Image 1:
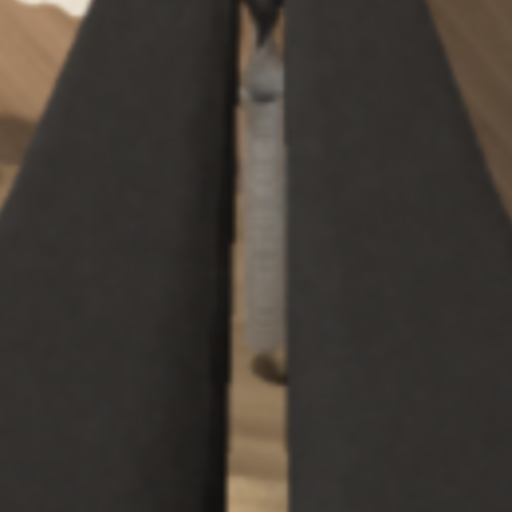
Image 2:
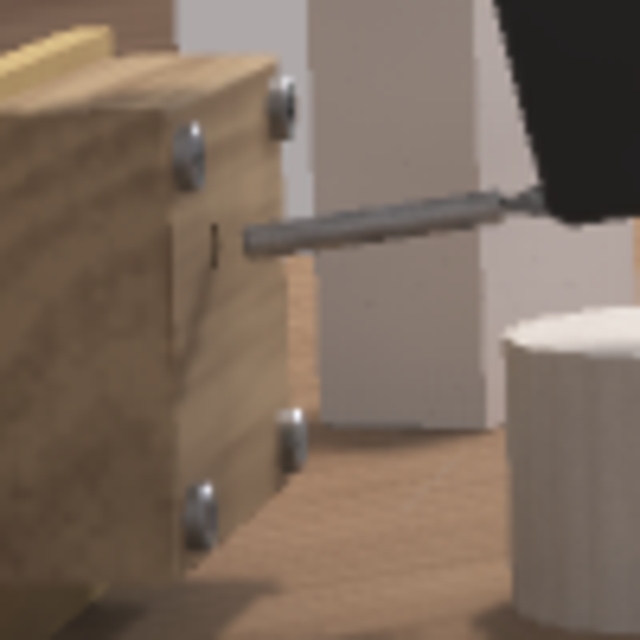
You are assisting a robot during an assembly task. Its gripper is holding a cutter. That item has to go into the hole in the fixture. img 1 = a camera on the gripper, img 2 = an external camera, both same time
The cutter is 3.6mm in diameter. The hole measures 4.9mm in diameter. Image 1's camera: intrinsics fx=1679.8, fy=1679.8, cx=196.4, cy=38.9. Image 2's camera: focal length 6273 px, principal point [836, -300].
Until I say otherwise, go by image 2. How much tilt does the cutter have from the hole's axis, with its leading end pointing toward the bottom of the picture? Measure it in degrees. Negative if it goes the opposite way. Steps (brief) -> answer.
Leading end at [243, 244]
20 mm back along its center line: [441, 215]
If it were straight, that would be at [441, 240]
The difference has a component of 25.3 px toward the top of the picture
At about 10.03 px/mm, that's 25.3 / 10.03 = 2.5 mm
Its rear end leans asin(2.5 / 20) = 7° that way, so its leading end points toward the bottom of the picture
Answer: 7

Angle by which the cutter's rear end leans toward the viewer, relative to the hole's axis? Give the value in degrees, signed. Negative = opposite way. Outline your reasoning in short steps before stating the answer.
If it were straight, the cutter would be seen about 79° from end-on
It's seen about 87° from end-on
Its rear end leans 87 - 79 = 8° away from the viewer, so its leading end points toward the viewer
Answer: -8

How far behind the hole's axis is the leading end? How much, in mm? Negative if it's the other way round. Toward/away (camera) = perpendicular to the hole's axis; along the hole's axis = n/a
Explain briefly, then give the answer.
Image 2: leading end at [243, 244], hole at [214, 246]
Image 1: leading end at [265, 341], hole at [277, 368]
Let g be the gap along the axis, d the offset away from image 2's camera, and s the offset downward in image 2
s ≈ -0.2 mm
In image 2 it looks 2.9 mm out along the axis: 0.98 g + 0.19 d = 2.9
In image 1 it looks -1.4 mm across the axis (right is positive): -1.0 d = -1.4
Solving: g = 2.7 mm, d = 1.4 mm
Answer: 1.4

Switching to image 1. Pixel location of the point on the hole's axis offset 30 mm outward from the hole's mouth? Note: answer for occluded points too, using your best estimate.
[332, 64]

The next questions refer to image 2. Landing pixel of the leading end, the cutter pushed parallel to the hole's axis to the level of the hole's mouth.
[217, 244]

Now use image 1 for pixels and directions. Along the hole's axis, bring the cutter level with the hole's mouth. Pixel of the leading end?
[261, 366]
